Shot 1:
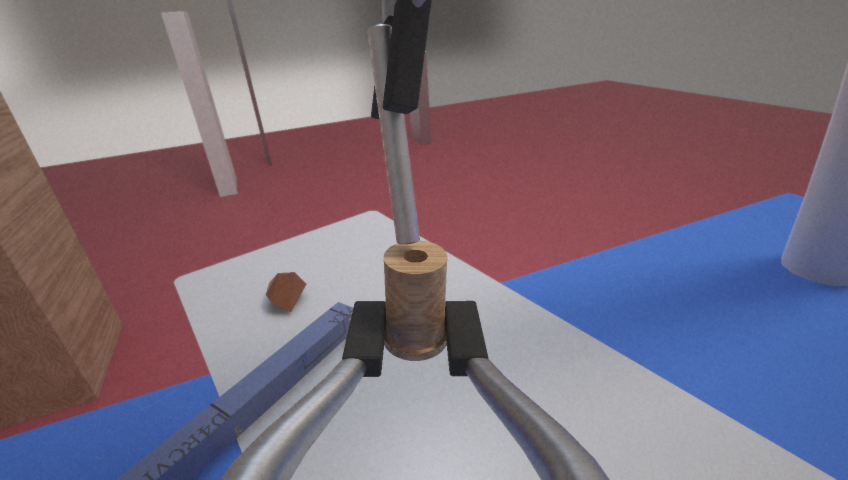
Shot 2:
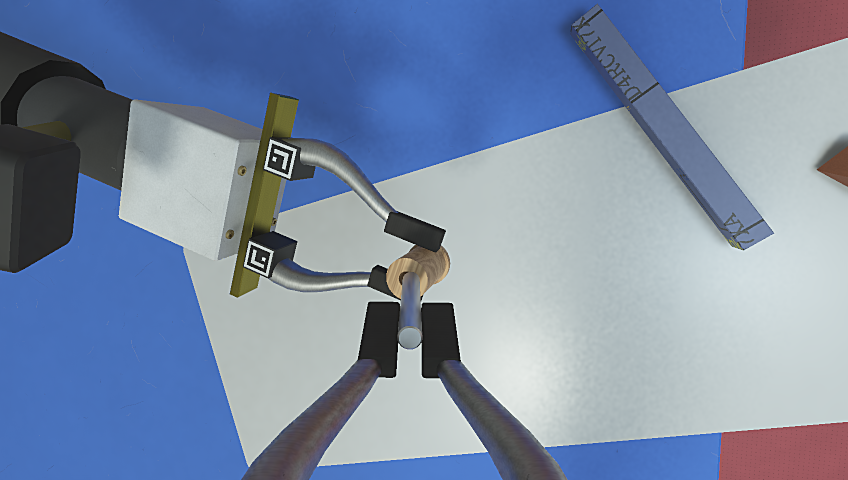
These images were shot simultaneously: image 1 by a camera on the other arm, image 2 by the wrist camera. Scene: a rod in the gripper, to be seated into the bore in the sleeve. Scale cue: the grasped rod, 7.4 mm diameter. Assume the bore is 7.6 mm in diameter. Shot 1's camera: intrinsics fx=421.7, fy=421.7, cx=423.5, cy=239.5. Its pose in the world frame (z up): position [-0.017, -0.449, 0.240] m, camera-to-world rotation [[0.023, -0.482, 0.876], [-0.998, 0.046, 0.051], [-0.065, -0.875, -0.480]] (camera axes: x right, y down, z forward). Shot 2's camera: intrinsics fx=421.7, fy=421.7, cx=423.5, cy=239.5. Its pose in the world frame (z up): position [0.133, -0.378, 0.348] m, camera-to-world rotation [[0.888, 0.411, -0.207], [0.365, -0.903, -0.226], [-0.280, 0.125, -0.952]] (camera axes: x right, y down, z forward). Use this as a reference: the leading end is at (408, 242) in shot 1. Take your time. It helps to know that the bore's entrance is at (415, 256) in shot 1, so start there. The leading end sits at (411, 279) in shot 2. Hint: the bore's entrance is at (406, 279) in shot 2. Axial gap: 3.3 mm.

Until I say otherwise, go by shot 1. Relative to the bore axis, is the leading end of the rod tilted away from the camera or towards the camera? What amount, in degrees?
18.5 degrees towards

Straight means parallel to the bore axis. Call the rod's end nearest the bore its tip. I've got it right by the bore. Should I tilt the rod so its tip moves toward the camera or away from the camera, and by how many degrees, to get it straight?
Tip away from the camera, 18.5°

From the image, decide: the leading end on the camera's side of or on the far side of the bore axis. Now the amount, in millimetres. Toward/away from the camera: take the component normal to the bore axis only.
3 mm to the far side

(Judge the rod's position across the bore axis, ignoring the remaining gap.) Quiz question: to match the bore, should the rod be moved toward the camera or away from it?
Toward it

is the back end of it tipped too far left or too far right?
left

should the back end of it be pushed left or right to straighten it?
right

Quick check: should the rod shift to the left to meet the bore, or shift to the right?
It should shift to the right.

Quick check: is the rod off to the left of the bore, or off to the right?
It's off to the left.
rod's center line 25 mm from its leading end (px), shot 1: (397, 161)
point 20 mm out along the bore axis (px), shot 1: (415, 196)
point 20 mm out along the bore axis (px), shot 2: (389, 293)
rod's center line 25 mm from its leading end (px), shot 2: (410, 297)
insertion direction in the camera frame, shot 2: [0.32, -0.19, 0.93]
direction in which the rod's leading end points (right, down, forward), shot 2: [-0.02, -0.18, 0.98]
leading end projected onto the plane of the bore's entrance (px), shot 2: (413, 277)
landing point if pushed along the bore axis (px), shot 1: (408, 251)

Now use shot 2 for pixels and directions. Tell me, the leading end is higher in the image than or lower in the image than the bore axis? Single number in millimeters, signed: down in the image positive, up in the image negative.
-1

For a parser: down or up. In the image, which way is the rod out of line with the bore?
up
